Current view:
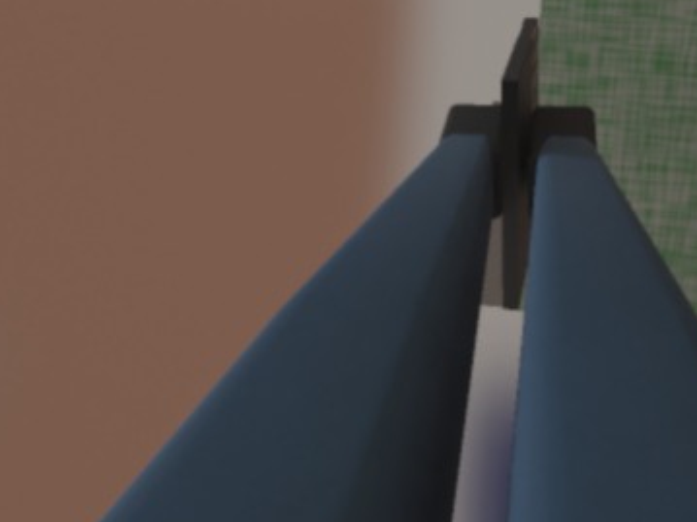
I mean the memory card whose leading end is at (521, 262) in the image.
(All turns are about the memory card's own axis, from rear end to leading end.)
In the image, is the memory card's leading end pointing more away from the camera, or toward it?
Away

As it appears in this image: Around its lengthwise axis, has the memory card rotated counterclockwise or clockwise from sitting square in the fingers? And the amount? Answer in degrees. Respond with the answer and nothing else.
4 deg clockwise

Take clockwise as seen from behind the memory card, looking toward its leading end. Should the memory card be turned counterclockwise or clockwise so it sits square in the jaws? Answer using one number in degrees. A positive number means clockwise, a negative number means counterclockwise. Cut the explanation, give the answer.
-4
